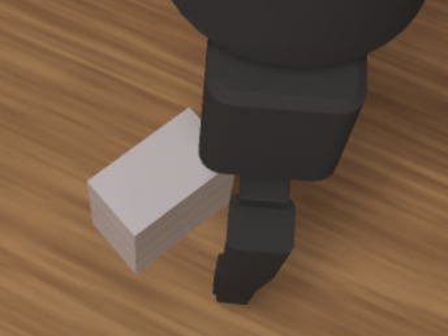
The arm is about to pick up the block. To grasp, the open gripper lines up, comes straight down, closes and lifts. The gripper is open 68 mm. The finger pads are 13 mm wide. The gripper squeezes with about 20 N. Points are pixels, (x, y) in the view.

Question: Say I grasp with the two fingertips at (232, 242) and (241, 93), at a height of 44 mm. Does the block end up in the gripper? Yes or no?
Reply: No
